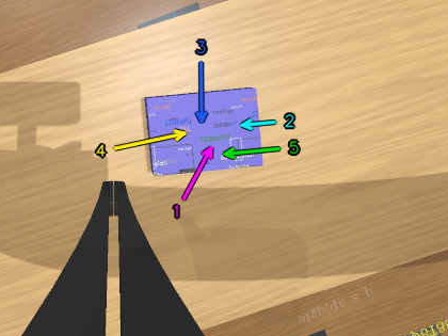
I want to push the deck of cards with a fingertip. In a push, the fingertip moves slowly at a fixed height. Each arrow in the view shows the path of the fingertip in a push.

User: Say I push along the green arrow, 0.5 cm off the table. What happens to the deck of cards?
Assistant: It slides, and turns clockwise by about 15° (seen from above).
